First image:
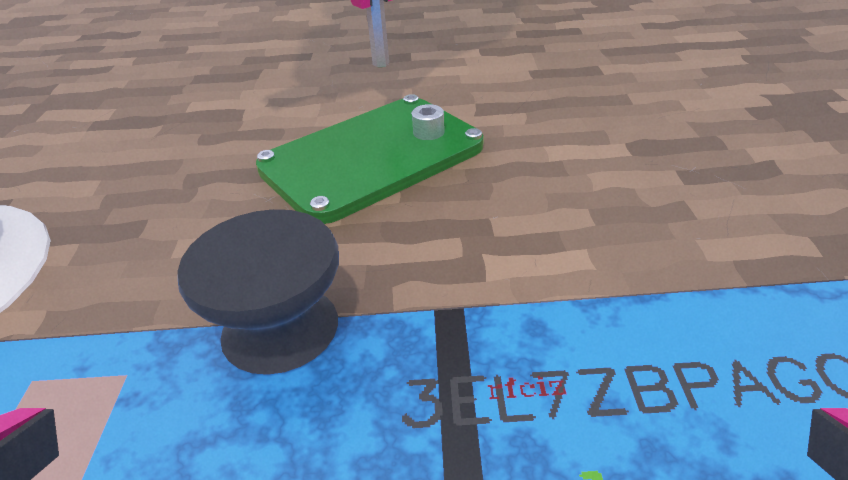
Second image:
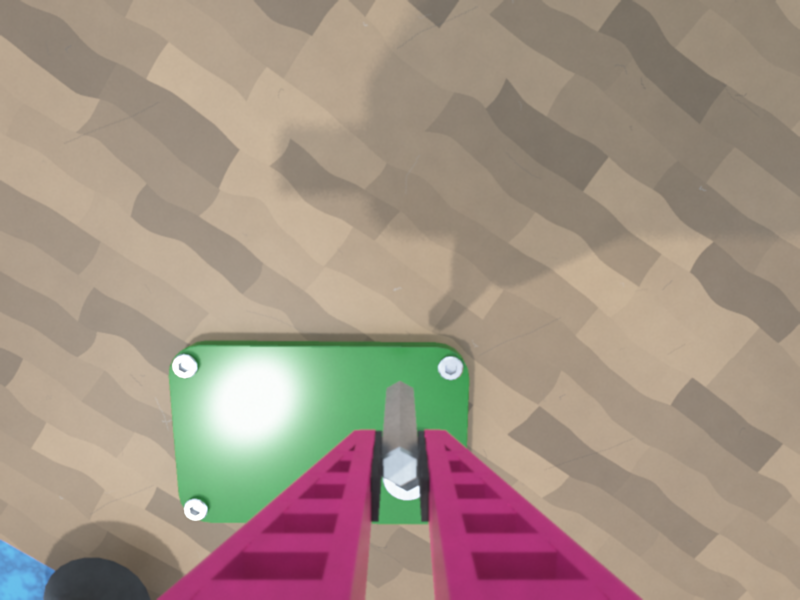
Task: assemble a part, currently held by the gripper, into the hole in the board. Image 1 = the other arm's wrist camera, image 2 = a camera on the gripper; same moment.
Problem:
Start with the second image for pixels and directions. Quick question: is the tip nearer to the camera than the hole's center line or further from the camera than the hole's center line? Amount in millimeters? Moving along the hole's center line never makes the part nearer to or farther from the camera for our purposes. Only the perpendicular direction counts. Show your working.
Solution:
The second image: tip at [400, 394], hole at [407, 478]
The first image: tip at [381, 64], hole at [427, 111]
Let g be the gap along the axis, d the offset away from the second image's camera, and s the offset to the right in the second image
s ≈ -1.5 mm
In the second image it looks -18.0 mm out along the axis: 0.52 g + 0.86 d + 0.01 s = -18.0
In the first image it looks 20.2 mm out along the axis: 0.89 g - 0.36 d + 0.28 s = 20.2
Solving: g = 11.8 mm, d = -28.1 mm
Answer: 28.1 mm nearer
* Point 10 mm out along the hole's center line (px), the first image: [426, 88]
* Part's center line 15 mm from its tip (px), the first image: [377, 29]
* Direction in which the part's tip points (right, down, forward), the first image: [0.05, 0.77, 0.64]
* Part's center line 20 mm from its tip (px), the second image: [400, 434]
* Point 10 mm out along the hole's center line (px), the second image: [408, 501]
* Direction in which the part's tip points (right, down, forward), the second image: [0.00, -0.18, 0.98]
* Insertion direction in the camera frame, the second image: [0.00, -0.18, 0.98]
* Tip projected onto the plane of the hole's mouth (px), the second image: [400, 377]
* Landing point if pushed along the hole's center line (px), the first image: [383, 90]
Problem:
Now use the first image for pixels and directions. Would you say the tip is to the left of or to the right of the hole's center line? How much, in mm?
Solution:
17.5 mm left
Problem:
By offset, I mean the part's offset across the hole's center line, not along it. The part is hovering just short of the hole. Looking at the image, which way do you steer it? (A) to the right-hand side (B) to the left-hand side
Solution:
A
